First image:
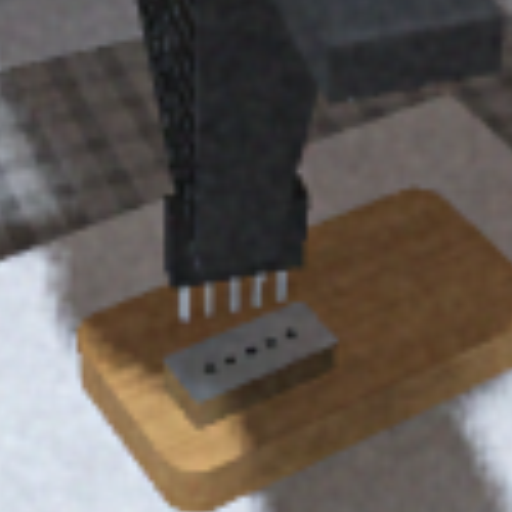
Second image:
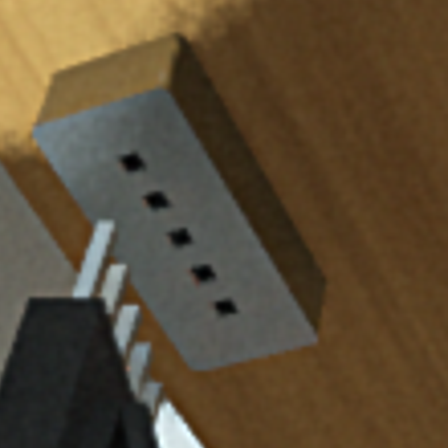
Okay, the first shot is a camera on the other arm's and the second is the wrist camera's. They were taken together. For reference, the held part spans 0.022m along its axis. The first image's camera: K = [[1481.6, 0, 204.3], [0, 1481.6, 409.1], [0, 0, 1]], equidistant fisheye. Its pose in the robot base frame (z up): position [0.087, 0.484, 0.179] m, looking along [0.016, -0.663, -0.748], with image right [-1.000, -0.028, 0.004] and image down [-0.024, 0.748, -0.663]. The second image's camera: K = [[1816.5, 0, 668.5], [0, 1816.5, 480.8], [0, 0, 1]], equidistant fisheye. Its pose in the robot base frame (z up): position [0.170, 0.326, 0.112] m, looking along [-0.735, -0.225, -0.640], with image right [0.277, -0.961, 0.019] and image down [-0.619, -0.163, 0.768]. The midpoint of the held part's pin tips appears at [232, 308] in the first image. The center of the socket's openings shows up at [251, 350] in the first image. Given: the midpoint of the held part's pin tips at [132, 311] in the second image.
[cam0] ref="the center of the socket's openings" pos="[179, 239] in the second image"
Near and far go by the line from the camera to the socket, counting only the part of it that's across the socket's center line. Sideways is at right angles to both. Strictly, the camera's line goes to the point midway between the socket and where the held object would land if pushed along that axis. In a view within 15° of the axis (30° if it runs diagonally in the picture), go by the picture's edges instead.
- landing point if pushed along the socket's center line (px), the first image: [231, 357]
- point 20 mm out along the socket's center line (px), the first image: [255, 248]
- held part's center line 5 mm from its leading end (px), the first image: [233, 283]
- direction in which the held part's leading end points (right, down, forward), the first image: [-0.01, 0.63, 0.77]
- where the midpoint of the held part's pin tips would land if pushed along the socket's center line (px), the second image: [160, 204]
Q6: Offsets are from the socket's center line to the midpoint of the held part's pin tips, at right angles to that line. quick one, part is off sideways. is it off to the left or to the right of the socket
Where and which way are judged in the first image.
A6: to the left
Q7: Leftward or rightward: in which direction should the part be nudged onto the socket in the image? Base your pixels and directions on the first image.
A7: Rightward
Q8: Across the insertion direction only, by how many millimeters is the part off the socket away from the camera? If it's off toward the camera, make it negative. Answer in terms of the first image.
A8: -2 mm
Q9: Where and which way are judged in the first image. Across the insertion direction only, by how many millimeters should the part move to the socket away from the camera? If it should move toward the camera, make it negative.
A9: +2 mm
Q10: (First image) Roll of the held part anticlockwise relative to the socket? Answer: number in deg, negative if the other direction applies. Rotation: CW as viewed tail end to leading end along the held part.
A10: -16.3
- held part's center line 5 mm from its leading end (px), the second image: [114, 369]
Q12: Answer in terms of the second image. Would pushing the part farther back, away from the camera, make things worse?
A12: No
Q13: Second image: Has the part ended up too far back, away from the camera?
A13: No
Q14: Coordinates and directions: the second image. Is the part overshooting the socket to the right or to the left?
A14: left
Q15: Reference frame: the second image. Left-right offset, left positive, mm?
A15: 2 mm
